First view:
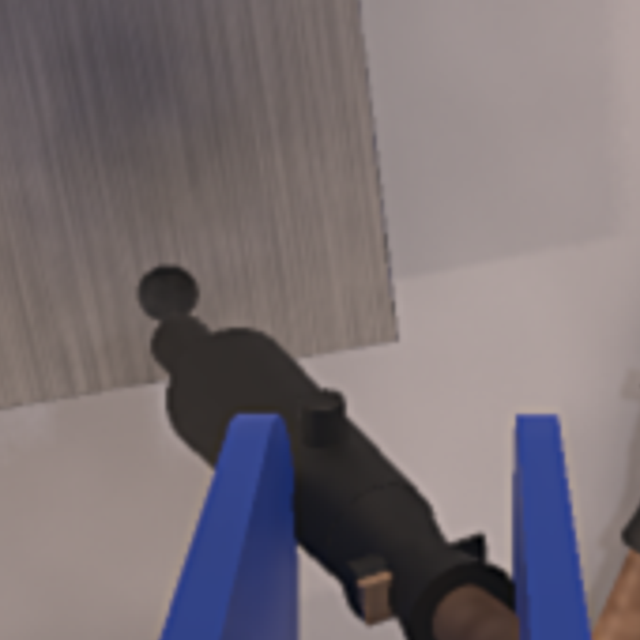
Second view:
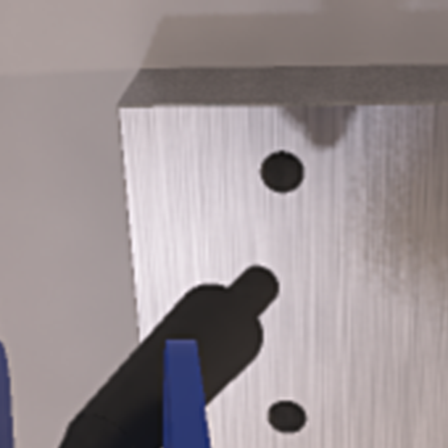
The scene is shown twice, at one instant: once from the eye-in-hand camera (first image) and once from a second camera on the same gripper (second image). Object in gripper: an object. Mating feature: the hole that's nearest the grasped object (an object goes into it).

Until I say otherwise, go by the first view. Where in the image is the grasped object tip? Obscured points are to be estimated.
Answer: [178, 341]

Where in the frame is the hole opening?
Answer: [168, 293]

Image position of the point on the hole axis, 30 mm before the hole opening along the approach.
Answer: [205, 477]

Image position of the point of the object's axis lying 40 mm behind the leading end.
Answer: [452, 608]

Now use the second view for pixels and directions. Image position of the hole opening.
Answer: [282, 172]

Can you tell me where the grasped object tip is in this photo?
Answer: [260, 283]

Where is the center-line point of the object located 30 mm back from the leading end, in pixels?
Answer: [110, 440]

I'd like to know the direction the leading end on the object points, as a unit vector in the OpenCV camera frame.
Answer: [0.48, -0.53, 0.70]

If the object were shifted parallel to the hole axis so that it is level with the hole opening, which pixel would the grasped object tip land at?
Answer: [283, 209]

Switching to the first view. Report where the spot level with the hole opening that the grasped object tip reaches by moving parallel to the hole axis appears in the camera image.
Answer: [158, 243]

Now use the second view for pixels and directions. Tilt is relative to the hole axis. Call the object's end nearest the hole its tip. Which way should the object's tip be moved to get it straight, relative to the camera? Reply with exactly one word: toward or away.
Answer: away

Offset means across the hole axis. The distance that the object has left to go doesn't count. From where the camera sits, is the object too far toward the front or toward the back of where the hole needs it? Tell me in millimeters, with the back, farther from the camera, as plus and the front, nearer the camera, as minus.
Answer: +4.0 mm

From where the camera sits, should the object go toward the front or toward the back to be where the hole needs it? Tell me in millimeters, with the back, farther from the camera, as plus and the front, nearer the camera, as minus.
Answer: -4.0 mm

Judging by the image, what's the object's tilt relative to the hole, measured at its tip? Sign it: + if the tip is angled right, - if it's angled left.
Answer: 16°

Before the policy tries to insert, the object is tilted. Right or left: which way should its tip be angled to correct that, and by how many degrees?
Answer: Left, 16 degrees
